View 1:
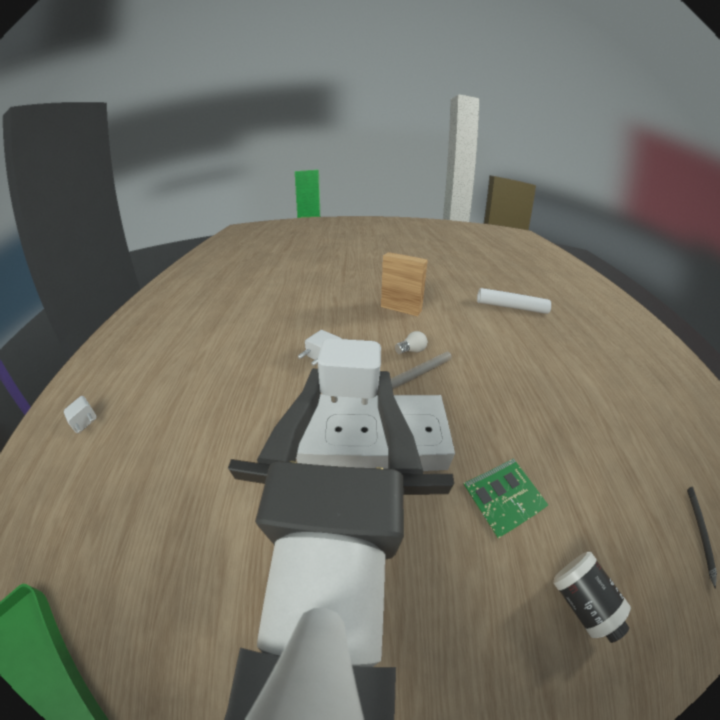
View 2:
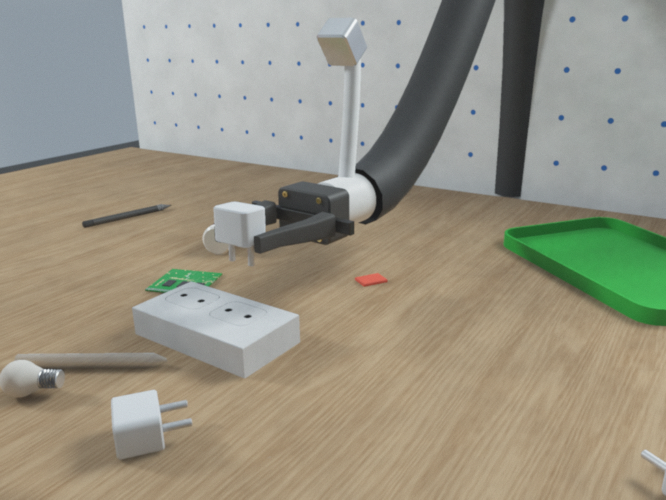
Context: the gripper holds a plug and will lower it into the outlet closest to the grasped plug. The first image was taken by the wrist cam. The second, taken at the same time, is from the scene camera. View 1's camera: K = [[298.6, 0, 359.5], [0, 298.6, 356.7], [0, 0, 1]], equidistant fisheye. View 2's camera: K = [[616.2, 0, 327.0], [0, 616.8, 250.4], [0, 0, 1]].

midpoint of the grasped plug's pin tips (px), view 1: (349, 402)
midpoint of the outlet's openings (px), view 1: (351, 429)
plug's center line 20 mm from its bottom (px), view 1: (349, 379)
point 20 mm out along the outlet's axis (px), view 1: (350, 411)
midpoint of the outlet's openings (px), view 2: (238, 313)
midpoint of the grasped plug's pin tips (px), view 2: (241, 263)
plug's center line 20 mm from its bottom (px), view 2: (240, 236)
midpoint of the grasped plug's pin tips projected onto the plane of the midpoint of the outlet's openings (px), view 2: (245, 309)
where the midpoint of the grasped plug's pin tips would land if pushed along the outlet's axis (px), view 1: (350, 437)
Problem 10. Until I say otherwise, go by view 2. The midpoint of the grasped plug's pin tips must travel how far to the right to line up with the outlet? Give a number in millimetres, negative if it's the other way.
-5.2
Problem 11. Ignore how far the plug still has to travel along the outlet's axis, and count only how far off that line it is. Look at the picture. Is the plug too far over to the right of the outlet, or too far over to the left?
right
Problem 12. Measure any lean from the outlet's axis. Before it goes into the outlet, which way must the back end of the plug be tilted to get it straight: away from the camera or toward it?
The back end must be tilted 4° toward the camera.
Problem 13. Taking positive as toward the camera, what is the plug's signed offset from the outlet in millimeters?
-4.7 mm
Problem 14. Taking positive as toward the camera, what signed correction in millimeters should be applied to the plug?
+4.7 mm
